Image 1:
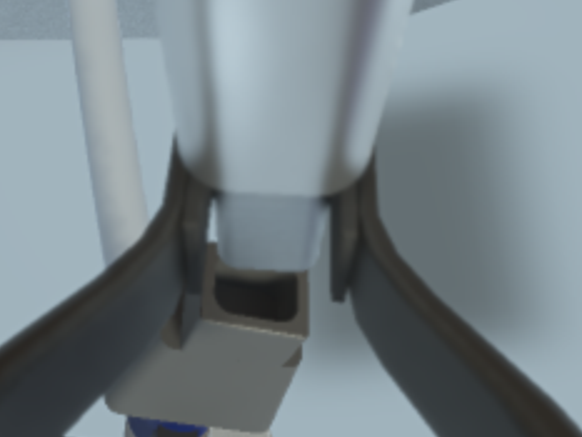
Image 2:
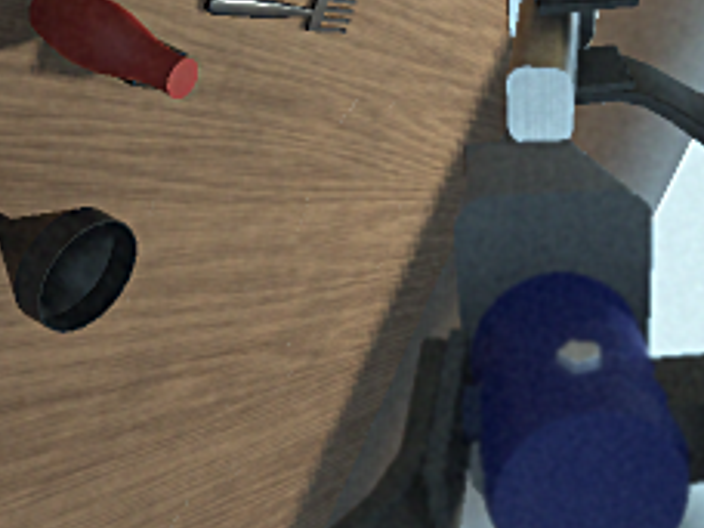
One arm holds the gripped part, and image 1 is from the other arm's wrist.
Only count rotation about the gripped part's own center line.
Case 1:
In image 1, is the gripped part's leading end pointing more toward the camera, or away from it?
toward
